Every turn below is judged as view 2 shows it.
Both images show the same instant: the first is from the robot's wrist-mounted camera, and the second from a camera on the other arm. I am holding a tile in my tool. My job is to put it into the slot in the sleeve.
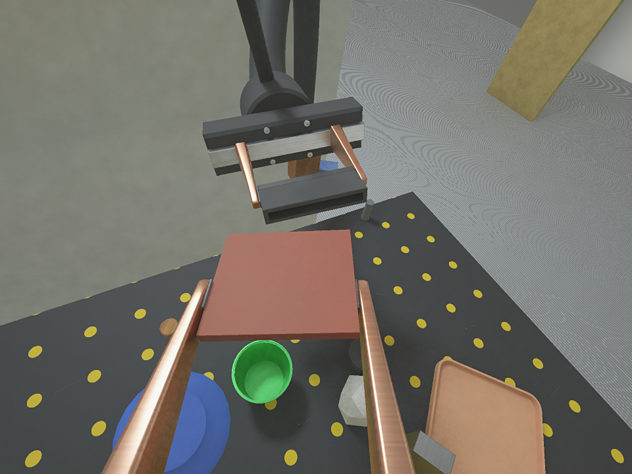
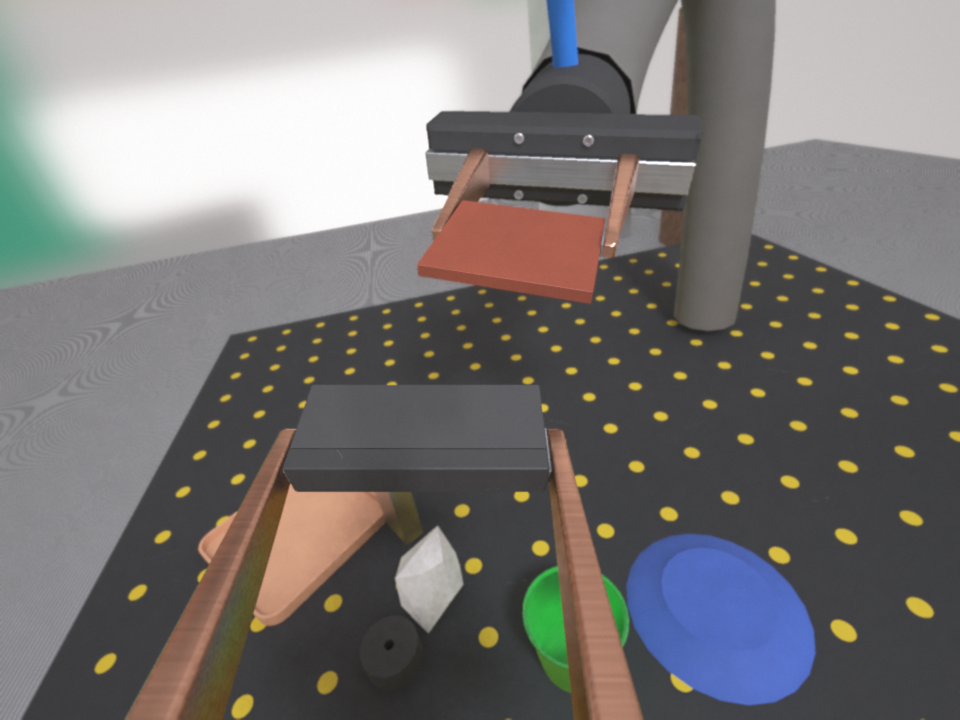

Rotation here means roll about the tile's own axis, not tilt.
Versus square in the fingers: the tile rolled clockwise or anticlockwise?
Clockwise
